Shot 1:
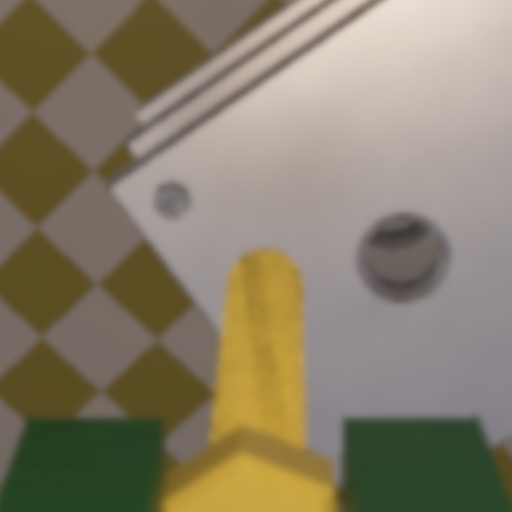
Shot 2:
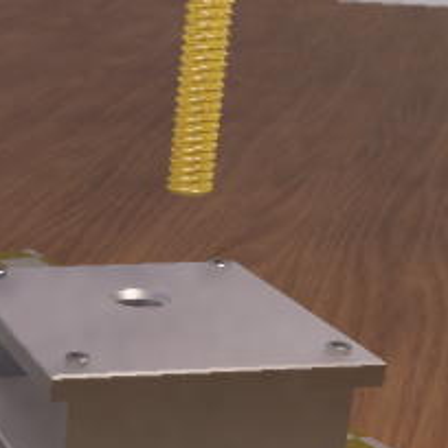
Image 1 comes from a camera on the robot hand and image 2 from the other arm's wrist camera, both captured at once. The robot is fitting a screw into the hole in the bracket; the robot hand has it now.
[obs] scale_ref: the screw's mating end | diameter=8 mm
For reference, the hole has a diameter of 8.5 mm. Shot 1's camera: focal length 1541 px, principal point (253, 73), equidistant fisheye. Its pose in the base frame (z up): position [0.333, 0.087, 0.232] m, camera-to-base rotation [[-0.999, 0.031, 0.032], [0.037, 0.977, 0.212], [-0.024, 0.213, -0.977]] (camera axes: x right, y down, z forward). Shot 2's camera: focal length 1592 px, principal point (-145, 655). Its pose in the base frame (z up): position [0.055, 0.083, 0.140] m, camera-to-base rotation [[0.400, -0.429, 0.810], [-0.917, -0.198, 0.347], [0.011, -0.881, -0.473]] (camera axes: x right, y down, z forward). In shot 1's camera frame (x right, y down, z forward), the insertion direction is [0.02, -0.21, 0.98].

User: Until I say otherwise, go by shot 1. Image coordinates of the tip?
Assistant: (265, 282)
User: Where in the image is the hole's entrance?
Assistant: (403, 258)
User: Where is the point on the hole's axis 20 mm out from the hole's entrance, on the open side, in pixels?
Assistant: (416, 322)
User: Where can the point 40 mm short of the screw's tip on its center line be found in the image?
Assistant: (256, 453)
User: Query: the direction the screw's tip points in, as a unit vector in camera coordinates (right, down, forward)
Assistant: [0.02, -0.21, 0.98]
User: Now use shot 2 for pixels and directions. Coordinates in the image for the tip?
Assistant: (189, 190)
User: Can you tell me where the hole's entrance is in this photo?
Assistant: (139, 298)
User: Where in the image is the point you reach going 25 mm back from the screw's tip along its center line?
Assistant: (205, 38)
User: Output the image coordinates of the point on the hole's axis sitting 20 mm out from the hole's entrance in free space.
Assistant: (151, 179)
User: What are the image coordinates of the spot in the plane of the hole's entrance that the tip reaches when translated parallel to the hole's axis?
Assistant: (179, 279)
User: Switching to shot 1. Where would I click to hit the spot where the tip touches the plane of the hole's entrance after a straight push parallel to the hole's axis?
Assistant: (267, 235)
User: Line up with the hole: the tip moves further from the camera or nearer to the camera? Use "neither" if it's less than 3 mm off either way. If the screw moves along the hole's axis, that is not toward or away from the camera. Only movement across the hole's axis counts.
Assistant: further
